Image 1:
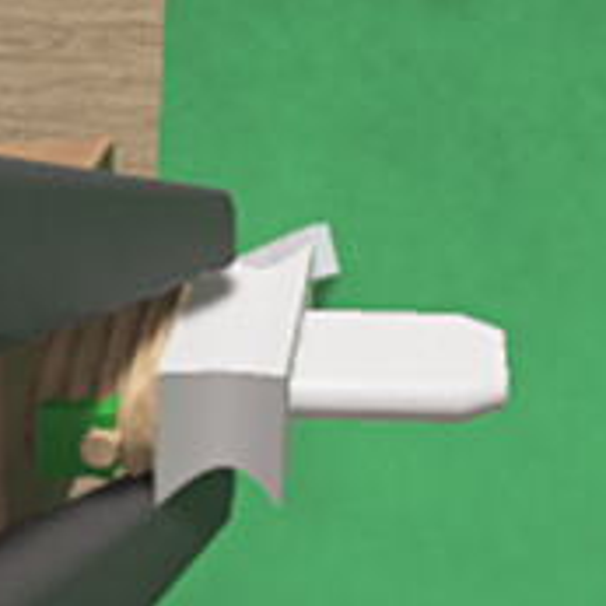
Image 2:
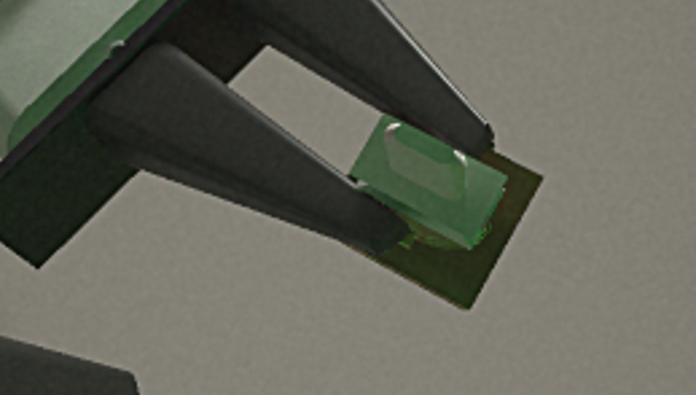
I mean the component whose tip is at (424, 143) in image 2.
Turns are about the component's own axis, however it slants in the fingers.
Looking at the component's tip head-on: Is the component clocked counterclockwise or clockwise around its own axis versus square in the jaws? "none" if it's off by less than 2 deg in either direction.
Counterclockwise

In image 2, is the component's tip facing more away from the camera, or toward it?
Toward

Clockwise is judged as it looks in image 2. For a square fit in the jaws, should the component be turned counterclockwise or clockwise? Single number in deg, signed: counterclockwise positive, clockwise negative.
-14

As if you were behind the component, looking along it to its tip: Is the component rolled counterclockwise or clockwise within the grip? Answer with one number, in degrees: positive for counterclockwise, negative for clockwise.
-14

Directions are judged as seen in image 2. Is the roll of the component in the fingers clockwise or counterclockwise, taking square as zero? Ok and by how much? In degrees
14 deg counterclockwise
